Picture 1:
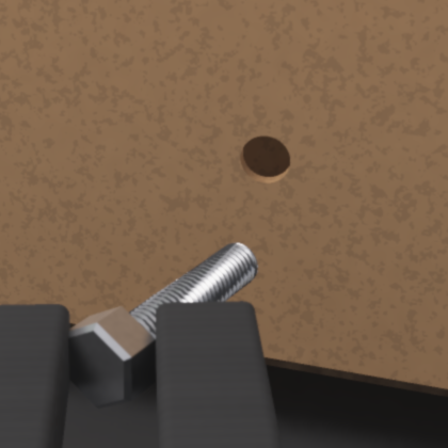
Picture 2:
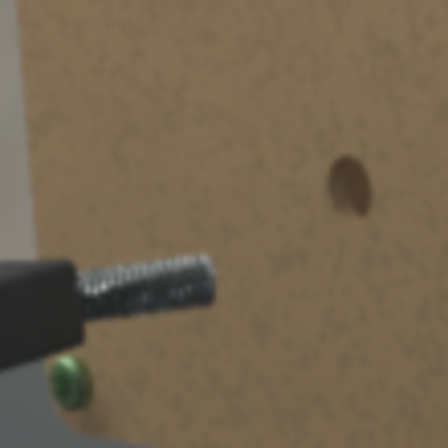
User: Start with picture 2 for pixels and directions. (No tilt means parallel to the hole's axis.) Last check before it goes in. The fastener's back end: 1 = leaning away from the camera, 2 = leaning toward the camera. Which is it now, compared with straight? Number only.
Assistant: 1

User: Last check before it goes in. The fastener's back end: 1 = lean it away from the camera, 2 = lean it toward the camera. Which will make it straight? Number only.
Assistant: 2

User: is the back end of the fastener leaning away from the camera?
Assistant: yes

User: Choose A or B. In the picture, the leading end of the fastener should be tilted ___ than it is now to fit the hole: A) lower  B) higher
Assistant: B

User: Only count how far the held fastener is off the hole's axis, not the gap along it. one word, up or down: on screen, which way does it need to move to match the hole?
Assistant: up

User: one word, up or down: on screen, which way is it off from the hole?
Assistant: down

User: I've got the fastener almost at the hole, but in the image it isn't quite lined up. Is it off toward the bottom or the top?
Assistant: bottom

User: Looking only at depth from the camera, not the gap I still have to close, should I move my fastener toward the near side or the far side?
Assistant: Toward the near side.

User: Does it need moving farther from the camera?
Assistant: No.
